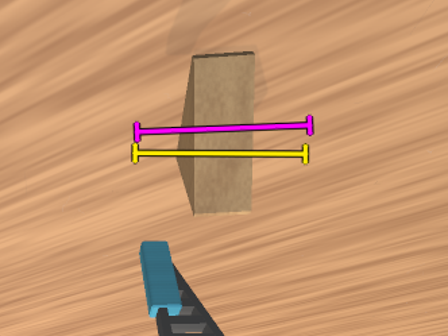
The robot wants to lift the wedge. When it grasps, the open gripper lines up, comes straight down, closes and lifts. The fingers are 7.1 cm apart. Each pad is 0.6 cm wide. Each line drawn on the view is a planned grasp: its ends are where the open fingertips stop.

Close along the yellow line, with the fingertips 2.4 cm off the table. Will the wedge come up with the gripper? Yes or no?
Yes
